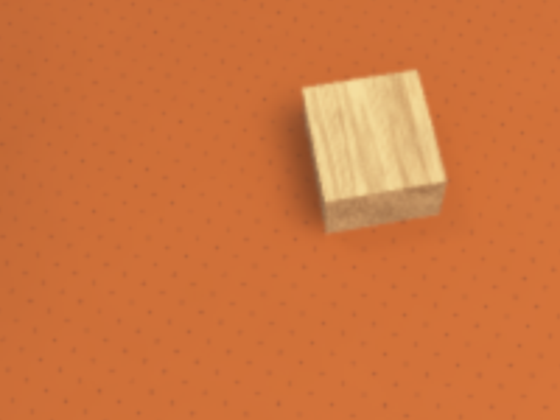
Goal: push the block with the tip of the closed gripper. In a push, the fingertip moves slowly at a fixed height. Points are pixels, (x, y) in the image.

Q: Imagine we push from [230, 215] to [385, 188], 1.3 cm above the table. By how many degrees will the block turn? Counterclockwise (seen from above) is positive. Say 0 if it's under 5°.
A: 46
